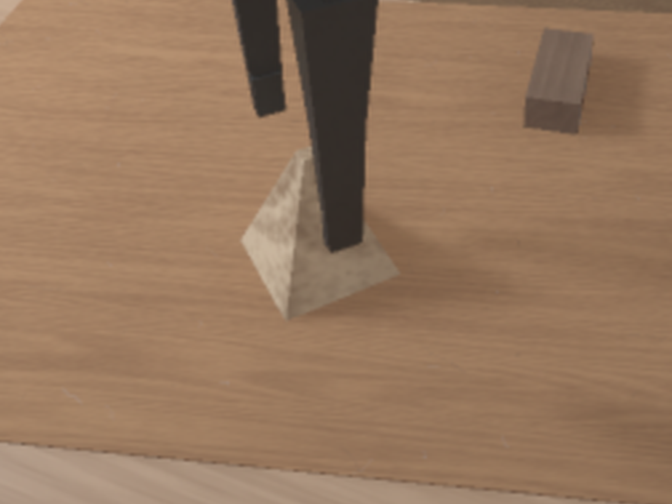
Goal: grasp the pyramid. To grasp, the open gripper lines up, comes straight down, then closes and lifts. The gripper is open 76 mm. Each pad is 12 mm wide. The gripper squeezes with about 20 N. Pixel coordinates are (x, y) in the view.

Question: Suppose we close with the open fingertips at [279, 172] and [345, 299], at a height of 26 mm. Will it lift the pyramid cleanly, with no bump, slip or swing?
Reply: Yes.
